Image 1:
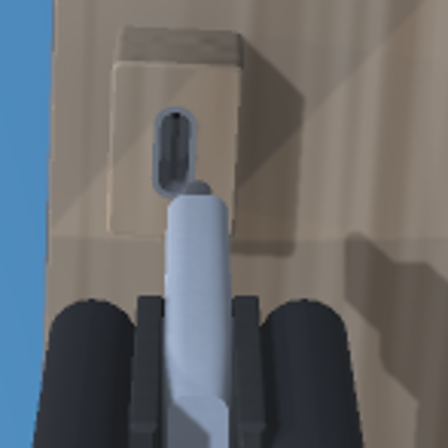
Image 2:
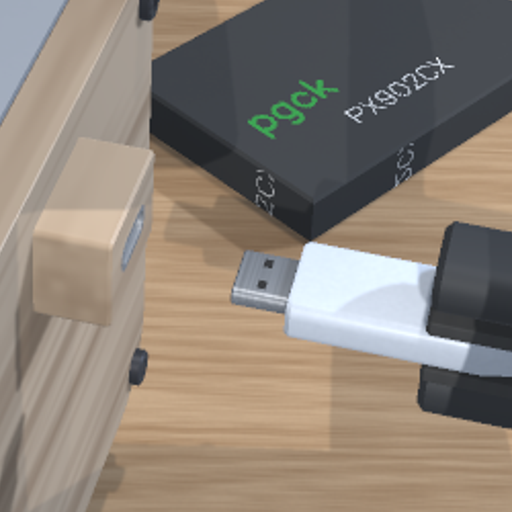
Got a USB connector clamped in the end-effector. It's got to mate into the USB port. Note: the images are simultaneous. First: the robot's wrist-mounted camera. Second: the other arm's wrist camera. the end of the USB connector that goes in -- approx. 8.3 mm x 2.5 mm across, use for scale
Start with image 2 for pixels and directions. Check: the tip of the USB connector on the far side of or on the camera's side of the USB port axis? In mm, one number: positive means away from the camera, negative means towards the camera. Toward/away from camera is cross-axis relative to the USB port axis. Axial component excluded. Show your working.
Image 2: leading end at (237, 276), USB port at (133, 237)
Image 1: leading end at (198, 220), USB port at (174, 153)
Let g be the gap along the axis, d the offset away from image 2's camera, and s the offset downward in image 2
s ≈ 2.1 mm
In image 2 it looks 13.1 mm out along the axis: 0.98 g + 0.19 d = 13.1
In image 1 it looks 6.0 mm out along the axis: 0.44 g - 0.67 d + 0.6 s = 6.0
Solving: g = 13.1 mm, d = 1.5 mm
=> 1.5
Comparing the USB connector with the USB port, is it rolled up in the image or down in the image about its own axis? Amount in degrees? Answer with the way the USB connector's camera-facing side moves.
3° down
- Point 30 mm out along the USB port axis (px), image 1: (165, 313)
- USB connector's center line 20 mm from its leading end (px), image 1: (198, 337)
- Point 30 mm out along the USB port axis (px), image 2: (379, 285)
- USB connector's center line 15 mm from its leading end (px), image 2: (361, 300)
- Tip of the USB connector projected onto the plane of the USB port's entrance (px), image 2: (131, 255)
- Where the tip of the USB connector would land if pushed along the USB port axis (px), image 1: (199, 157)
